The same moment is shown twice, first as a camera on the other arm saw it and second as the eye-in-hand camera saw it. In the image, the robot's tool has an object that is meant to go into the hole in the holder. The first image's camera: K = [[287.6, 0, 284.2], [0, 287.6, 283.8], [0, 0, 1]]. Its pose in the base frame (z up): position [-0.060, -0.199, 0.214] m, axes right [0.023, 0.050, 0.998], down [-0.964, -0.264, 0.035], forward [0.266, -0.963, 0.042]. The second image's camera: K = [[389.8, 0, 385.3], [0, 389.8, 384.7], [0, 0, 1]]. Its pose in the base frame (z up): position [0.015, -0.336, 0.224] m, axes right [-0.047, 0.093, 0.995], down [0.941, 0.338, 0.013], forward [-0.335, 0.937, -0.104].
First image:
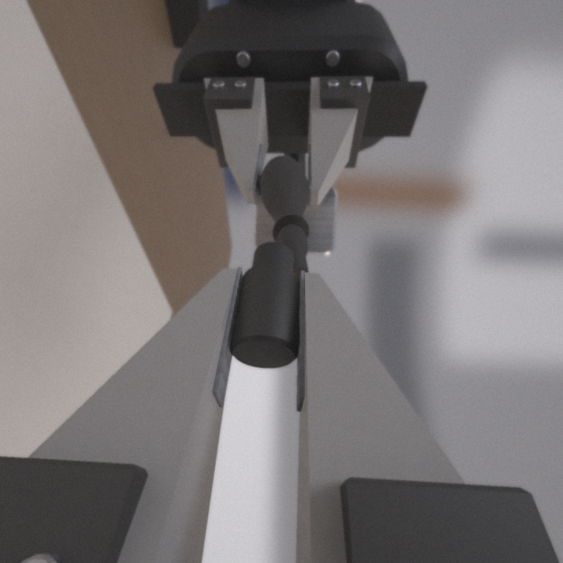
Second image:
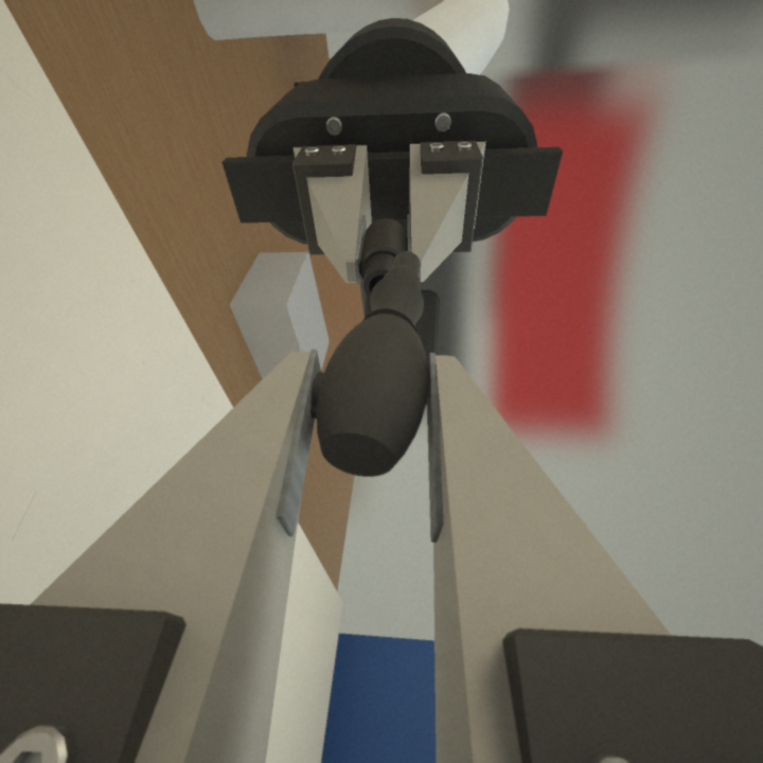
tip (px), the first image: (297,274)
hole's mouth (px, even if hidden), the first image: (273,256)
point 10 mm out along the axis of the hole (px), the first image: (276,228)
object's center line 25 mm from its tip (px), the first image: (287,212)
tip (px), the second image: (407,263)
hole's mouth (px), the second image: (382,287)
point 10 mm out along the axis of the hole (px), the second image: (380,312)
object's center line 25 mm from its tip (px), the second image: (389,334)
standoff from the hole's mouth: 1 mm
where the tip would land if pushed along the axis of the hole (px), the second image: (407,261)
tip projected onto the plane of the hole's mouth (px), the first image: (297,276)

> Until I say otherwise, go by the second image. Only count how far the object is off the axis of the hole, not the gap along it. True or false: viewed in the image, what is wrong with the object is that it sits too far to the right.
True

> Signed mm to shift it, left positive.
5 mm

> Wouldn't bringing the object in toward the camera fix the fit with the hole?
No

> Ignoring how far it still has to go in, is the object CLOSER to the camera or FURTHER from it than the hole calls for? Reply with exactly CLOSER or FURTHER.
CLOSER

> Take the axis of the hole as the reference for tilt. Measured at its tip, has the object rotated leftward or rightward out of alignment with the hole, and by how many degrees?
Rightward, 7.5°
